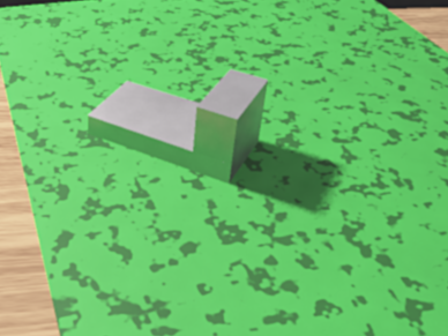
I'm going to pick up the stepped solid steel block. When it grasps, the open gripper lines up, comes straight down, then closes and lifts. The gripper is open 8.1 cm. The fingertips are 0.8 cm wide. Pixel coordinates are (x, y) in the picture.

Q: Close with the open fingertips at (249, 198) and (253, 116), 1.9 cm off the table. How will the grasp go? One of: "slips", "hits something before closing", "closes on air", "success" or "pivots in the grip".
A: hits something before closing
